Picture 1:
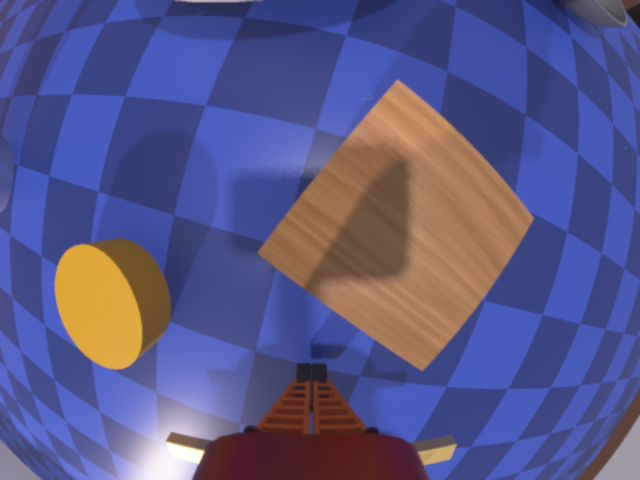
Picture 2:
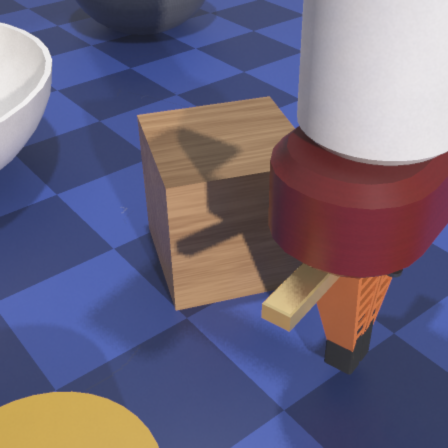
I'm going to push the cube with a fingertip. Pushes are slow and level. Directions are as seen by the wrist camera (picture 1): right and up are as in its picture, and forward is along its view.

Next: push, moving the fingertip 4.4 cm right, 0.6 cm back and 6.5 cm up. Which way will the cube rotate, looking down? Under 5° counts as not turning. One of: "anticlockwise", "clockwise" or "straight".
anticlockwise
